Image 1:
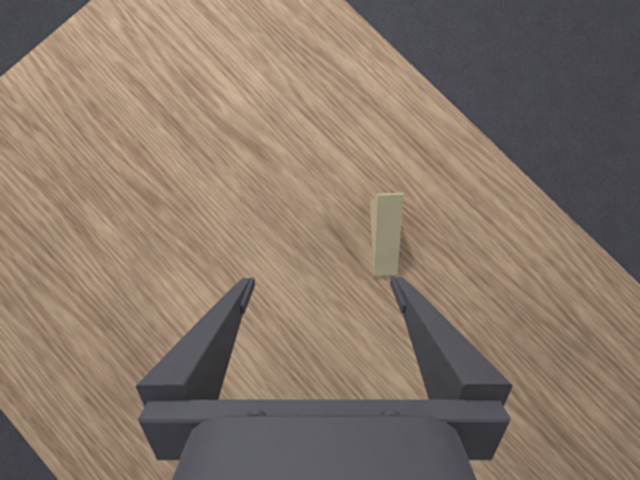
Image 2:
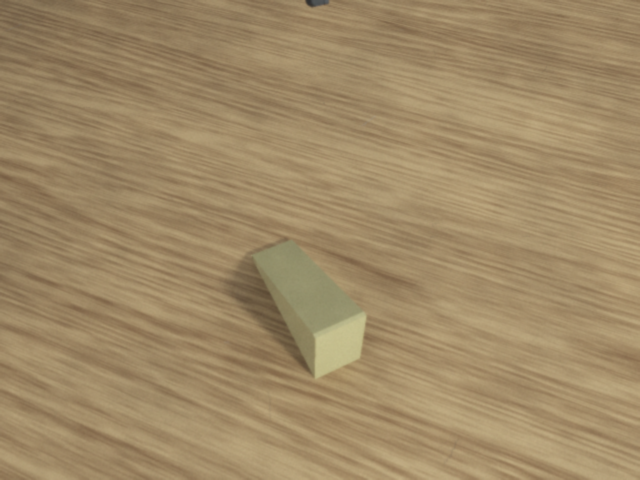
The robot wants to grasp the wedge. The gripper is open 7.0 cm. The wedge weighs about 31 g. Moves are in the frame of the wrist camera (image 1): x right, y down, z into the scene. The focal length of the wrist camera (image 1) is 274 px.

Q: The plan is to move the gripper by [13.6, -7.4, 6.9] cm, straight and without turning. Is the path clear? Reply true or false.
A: true
